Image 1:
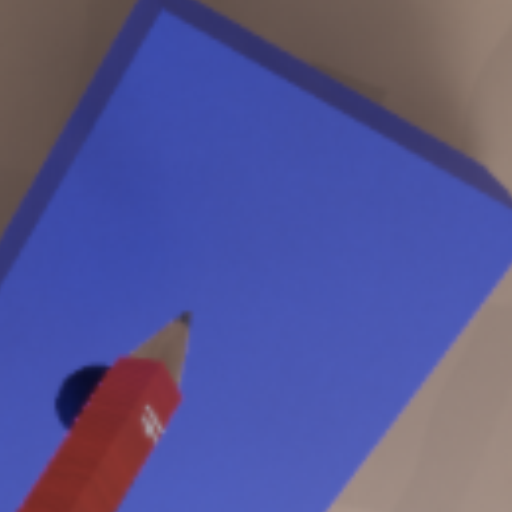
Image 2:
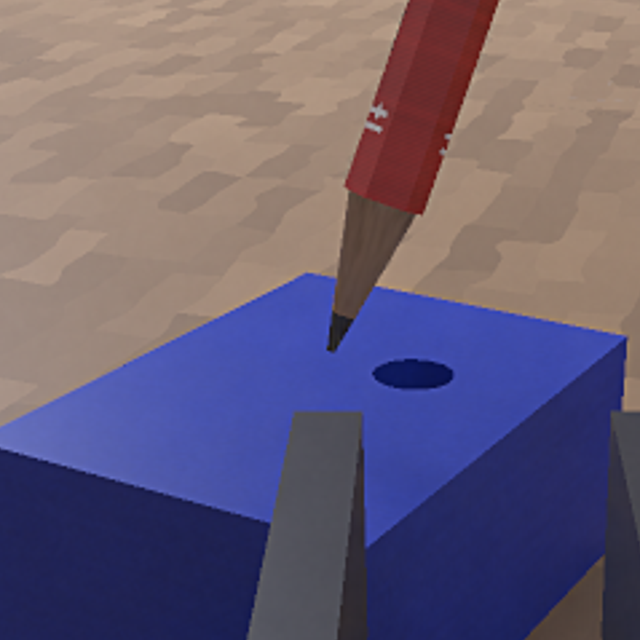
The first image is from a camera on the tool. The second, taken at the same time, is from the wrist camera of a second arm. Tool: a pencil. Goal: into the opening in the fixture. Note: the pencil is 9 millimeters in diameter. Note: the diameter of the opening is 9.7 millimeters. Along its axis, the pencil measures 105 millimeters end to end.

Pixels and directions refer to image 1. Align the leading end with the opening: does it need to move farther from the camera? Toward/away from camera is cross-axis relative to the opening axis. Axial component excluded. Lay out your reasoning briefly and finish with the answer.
Image 1: leading end at [188, 313], opening at [96, 403]
Image 2: leading end at [330, 351], opening at [413, 374]
Let g be the gap along the axis, d the offset away from image 1's camera, and s the offset to the right in image 1
s ≈ 11.1 mm
In image 1 it looks -9.2 mm out along the axis: 0.34 g + 0.94 d - 0.07 s = -9.2
In image 2 it looks 2.3 mm out along the axis: 0.93 g + 0.37 d - 0.06 s = 2.3
Solving: g = 7.9 mm, d = -11.8 mm
So: Yes

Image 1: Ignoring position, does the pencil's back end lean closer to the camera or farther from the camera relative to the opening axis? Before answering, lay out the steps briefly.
Leading end at [188, 313]
30 mm back along its center line: [100, 455]
If it were straight, that would be at [205, 407]
The difference has a component of 42.9 px farther from the camera
At about 9.72 px/mm, that's 42.9 / 9.72 = 4.4 mm
Its back end leans asin(4.4 / 30) = 8° that way, so its leading end points closer to the camera
So: Farther

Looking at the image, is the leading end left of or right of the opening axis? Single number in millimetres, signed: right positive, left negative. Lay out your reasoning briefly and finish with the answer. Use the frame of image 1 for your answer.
Leading end at [188, 313], opening at [96, 403]
Gap along the axis ≈ 7.9 mm
Pushed straight in, it lands at [184, 293]
Its miss has a component of 98.0 px right
Scale that way ≈ 8.8 px/mm
Offset = 98.0 / 8.8 = 11.1 mm
So: +11.1

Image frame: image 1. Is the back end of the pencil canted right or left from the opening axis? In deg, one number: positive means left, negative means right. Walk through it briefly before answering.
Leading end at [188, 313]
30 mm back along its center line: [100, 455]
If it were straight, that would be at [205, 407]
The difference has a component of 109.0 px left
At about 10.6 px/mm, that's 109.0 / 10.6 = 10.3 mm
Its back end leans asin(10.3 / 30) = 20° that way, so its leading end points right
So: +20
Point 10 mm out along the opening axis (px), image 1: [97, 433]
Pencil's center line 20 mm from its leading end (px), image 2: [391, 177]
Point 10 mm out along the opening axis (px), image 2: [415, 294]
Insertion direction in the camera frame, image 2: [-0.03, 0.93, 0.37]
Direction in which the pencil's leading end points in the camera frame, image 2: [-0.34, 0.93, 0.15]
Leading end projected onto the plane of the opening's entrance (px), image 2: [330, 418]

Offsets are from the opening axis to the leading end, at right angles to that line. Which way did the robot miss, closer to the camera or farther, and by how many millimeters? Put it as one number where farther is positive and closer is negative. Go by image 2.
-13.2 mm

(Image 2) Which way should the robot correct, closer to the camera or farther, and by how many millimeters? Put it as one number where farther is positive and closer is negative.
+13.2 mm
